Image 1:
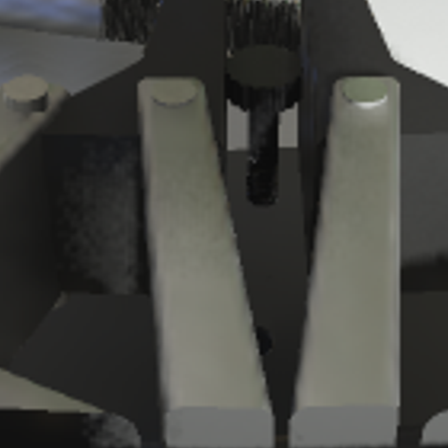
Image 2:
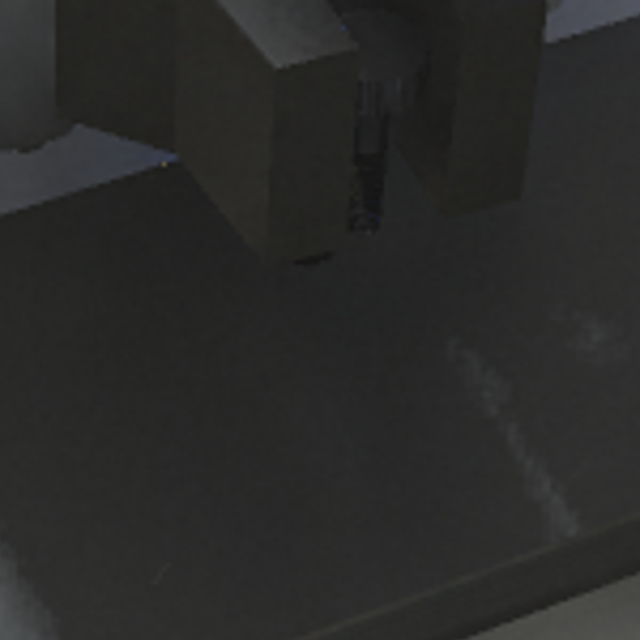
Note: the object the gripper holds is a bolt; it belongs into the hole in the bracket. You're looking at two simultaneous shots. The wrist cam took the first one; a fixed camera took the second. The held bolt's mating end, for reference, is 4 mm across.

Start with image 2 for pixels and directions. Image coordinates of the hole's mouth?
[307, 245]

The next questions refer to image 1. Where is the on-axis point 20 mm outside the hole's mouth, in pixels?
[255, 228]

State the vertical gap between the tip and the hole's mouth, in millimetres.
14.5 mm

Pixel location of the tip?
[262, 198]

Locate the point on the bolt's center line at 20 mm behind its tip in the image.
[264, 71]

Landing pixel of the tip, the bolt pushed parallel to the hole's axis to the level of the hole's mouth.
[260, 277]

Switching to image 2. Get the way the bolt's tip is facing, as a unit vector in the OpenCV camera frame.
[0.02, 0.73, 0.68]

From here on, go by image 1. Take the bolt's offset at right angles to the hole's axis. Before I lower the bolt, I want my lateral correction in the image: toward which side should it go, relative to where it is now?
The left.

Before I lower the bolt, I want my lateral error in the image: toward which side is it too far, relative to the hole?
The right.

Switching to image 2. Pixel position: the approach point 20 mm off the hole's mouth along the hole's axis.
[318, 89]

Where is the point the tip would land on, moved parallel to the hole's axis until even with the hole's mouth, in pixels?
[348, 334]

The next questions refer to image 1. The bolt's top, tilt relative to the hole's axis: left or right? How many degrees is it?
0.0 degrees

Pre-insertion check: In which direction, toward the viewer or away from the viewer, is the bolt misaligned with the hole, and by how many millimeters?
Away from the viewer, 12.1 mm

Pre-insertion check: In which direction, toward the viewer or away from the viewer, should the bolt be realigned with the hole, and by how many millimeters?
Toward the viewer, 12.1 mm

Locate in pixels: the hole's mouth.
[253, 341]

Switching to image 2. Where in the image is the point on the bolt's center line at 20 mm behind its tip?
[372, 52]

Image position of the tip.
[358, 222]
